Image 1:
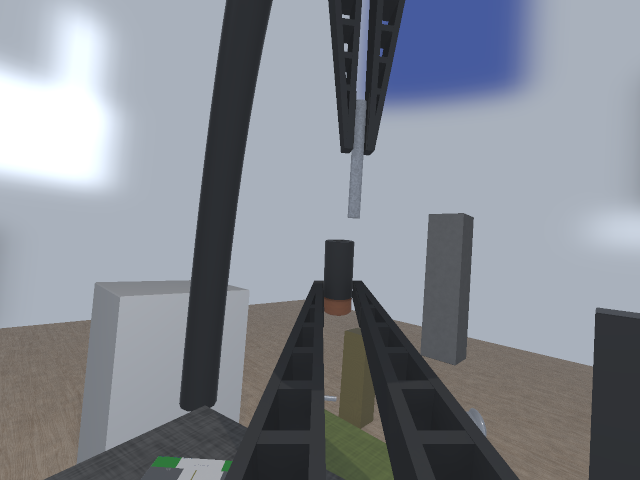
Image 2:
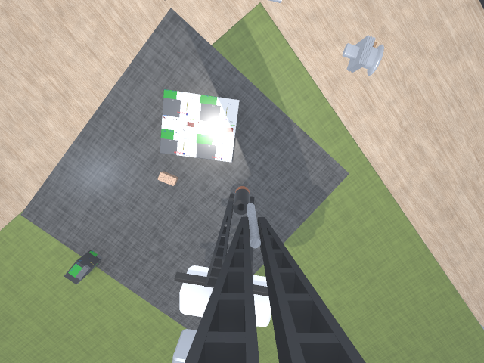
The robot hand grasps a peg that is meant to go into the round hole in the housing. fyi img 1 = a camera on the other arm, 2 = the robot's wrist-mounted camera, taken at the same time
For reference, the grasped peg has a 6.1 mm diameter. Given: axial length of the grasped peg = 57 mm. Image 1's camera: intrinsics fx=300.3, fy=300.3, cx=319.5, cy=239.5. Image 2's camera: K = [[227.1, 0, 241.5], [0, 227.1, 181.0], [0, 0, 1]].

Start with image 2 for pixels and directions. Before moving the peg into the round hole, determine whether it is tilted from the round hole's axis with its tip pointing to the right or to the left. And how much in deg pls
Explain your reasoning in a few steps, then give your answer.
Tip at (250, 206)
50 mm back along its center line: (254, 236)
If it were straight, that would be at (251, 243)
The difference has a component of 2.9 px to the right
At about 1.76 px/mm, that's 2.9 / 1.76 = 1.6 mm
Its rear end leans asin(1.6 / 50) = 2° that way, so its tip points to the left
=> Left, 2°
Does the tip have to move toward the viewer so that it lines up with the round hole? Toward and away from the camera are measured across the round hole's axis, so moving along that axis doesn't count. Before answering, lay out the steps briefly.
Image 2: tip at (250, 206), round hole at (241, 207)
Image 1: tip at (353, 217), round hole at (339, 240)
Let g be the gap along the axis, d the offset away from image 2's camera, and s the offset to the right in image 2
s ≈ 7.6 mm
In image 2 it looks -1.2 mm out along the axis: 0.42 g + 0.91 d - 0.04 s = -1.2
In image 1 it looks 11.6 mm out along the axis: 0.99 g - 0.1 d + 0.02 s = 11.6
Solving: g = 11.0 mm, d = -6.0 mm
=> No
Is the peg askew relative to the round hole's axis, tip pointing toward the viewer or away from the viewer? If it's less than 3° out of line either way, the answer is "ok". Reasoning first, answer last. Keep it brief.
Tip at (250, 206)
50 mm back along its center line: (254, 236)
If it were straight, that would be at (251, 243)
The difference has a component of 6.6 px toward the viewer
At about 1.53 px/mm, that's 6.6 / 1.53 = 4.3 mm
Its rear end leans asin(4.3 / 50) = 5° that way, so its tip points away from the viewer
=> Away
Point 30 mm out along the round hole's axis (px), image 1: (342, 177)
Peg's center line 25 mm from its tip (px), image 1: (356, 167)
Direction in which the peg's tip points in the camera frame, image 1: [-0.06, 1.00, 0.01]
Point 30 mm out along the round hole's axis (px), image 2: (239, 225)
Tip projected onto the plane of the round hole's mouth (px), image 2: (250, 201)
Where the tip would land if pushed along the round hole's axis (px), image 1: (352, 239)
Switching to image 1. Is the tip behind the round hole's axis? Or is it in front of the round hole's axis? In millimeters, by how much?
Behind, 7.5 mm
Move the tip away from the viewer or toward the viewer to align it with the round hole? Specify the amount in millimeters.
Toward, 7.5 mm
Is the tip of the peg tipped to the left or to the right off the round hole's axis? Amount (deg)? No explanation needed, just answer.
Left, 1°
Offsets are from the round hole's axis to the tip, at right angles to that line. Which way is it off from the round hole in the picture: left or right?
Right
